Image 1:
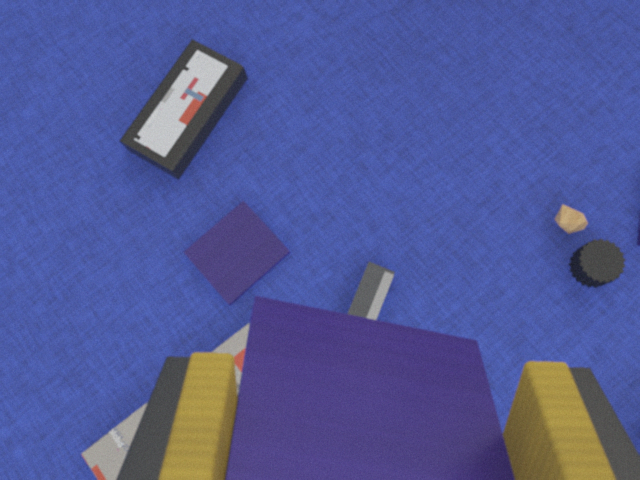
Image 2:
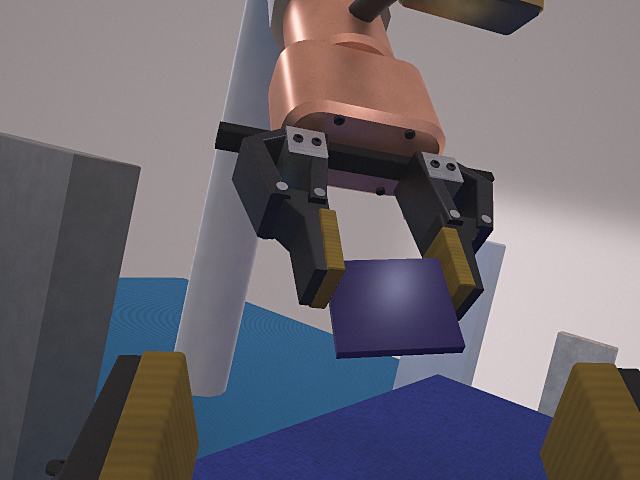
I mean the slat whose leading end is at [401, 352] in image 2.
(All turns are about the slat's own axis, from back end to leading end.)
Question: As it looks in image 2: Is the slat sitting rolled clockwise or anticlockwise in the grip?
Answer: anticlockwise
